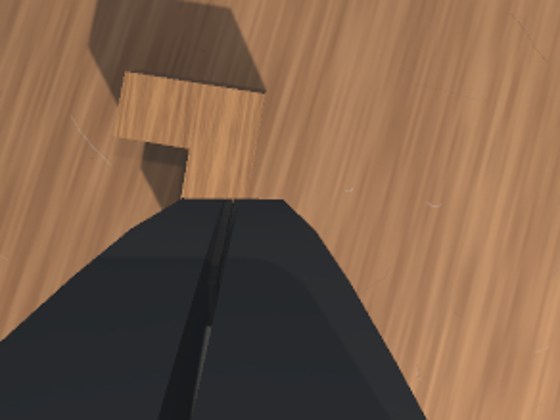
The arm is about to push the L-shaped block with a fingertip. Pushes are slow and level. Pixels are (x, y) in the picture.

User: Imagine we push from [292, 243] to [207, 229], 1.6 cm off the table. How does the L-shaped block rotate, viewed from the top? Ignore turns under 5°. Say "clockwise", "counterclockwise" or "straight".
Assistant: clockwise

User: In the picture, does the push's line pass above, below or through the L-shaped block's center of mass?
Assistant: Below it

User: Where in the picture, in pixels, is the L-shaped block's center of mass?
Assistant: [203, 152]

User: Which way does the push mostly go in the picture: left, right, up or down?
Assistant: left
